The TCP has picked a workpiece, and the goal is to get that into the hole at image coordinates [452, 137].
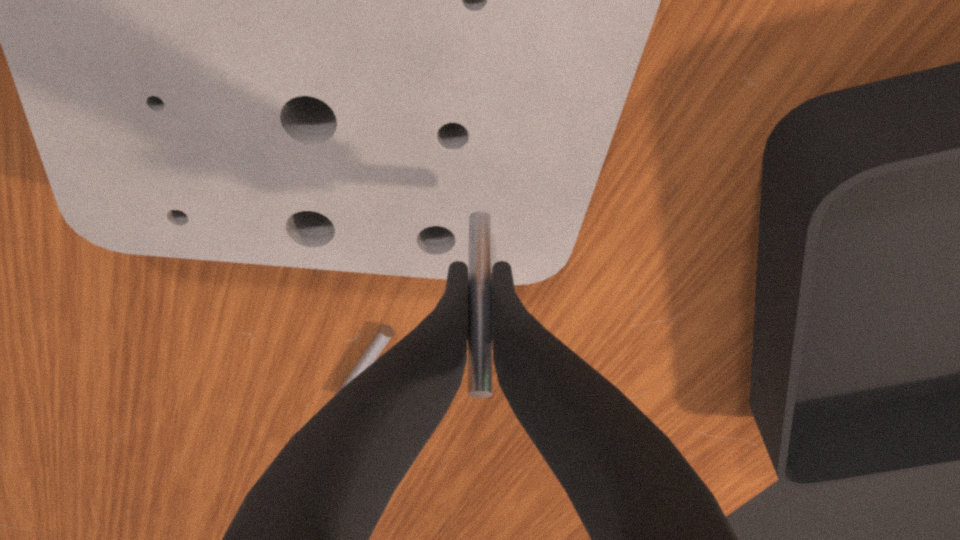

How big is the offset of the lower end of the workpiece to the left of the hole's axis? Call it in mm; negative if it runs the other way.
-4.7
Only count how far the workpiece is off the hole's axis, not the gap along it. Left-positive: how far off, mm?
-4.7 mm
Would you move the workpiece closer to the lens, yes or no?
Yes
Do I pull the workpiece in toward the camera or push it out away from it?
Pull it in toward the camera, 14.2 mm.
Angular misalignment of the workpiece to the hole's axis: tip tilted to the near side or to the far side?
near side
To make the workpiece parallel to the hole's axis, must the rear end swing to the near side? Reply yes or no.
yes
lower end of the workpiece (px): (479, 217)
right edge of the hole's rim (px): (468, 136)
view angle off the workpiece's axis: 59°
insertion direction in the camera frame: [-0.05, -0.70, 0.71]
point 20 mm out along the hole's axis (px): (454, 199)
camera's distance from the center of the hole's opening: 13.7 cm
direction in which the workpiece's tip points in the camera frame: [0.00, -0.89, 0.45]
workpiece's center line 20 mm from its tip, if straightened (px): (485, 287)
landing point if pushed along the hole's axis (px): (478, 191)
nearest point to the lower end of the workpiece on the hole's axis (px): (453, 161)
